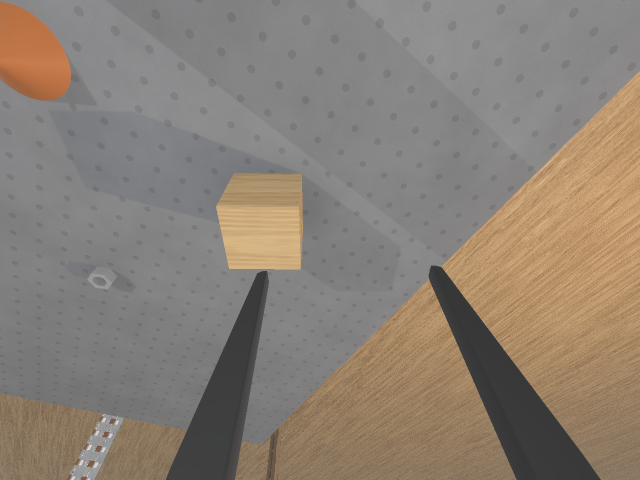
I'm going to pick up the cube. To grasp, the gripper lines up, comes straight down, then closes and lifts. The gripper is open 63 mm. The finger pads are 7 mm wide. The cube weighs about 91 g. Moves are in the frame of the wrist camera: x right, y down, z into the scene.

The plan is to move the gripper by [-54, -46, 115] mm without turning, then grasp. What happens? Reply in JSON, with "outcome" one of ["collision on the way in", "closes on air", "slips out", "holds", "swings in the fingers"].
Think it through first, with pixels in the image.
Open fingertips: [224, 198] and [305, 196]
Their height above the table: 16 mm
Way in: clear.
The fingers overlap it by 38 mm from their tips.
Width at the pads: 53 mm
Once gripped, the pads press on it head-on.
Weight: about 91 g
Center of mass: [266, 220], 14 mm horizontally from the middle of where it's gripped
The pads can hold that.
Answer: {"outcome": "holds"}
